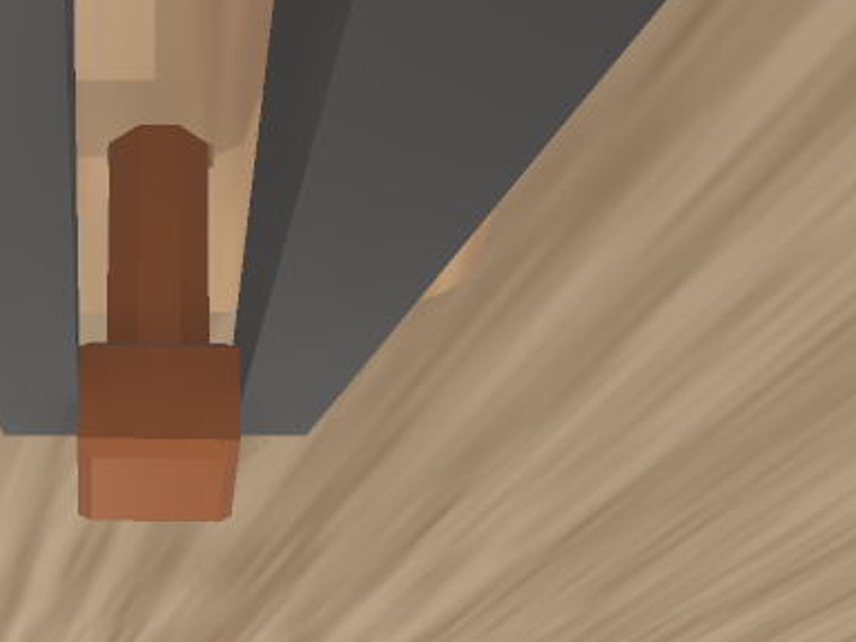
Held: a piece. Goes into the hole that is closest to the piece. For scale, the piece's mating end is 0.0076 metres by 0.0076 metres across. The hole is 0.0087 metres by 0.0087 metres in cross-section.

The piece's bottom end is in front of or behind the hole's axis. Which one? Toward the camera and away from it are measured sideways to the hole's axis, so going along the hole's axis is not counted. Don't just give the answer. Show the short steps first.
Tip at [158, 156], hole at [160, 156]
Gap along the axis ≈ 3.6 mm
Pushed straight in, it lands at [157, 113]
Its miss has a component of 43.0 px toward the viewer
Scale that way ≈ 6.09 px/mm
Offset = 43.0 / 6.09 = 7.1 mm
Final answer: In front
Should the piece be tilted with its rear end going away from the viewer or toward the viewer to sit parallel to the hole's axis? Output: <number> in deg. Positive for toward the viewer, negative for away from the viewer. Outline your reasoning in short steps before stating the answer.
Tip at [158, 156]
20 mm back along its center line: [157, 378]
If it were straight, that would be at [159, 398]
The difference has a component of 16.7 px toward the viewer
At about 4.92 px/mm, that's 16.7 / 4.92 = 3.4 mm
Its rear end leans asin(3.4 / 20) = 10° that way, so its tip points away from the viewer
Final answer: -10
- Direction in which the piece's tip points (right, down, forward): [0.01, -0.93, 0.37]
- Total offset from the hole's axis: 7.1 mm
